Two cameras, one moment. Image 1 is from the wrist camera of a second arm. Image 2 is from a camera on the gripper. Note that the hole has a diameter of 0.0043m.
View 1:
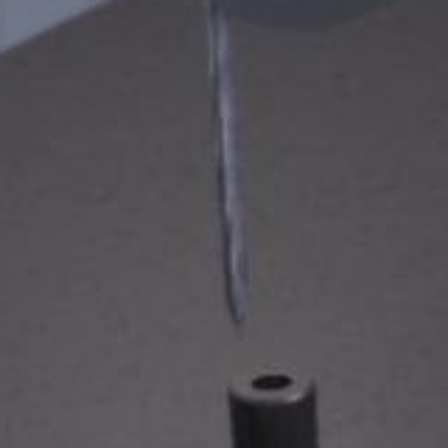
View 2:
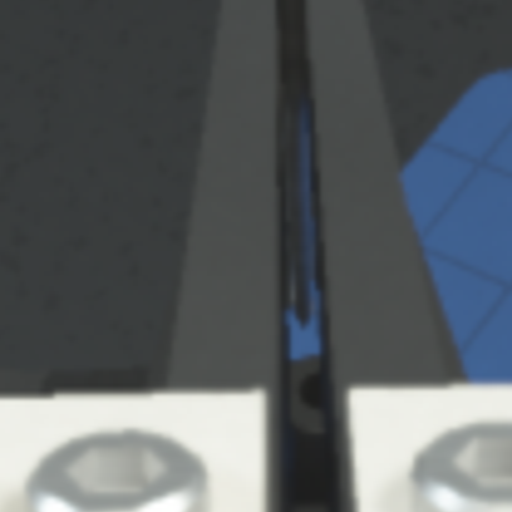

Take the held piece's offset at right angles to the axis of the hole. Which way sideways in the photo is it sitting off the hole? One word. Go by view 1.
left
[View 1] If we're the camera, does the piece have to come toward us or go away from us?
away from us
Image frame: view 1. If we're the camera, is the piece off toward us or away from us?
toward us
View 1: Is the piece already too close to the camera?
Yes
